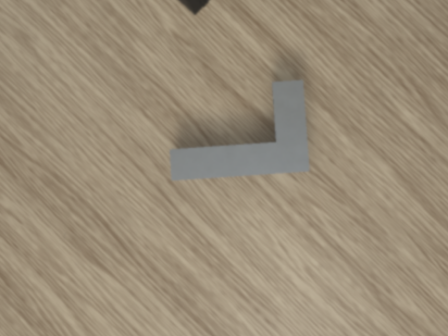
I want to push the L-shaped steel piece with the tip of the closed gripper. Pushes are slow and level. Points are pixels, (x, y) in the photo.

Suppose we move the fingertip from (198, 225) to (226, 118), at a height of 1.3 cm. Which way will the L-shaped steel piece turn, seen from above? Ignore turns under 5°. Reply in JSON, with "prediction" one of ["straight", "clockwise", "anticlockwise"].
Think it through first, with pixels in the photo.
In the photo, it goes mostly up.
The center of mass is at (255, 145).
The push's line passes left of the center of mass.
Pushing up, left of the center of mass, turns it clockwise.
Answer: {"prediction": "clockwise"}
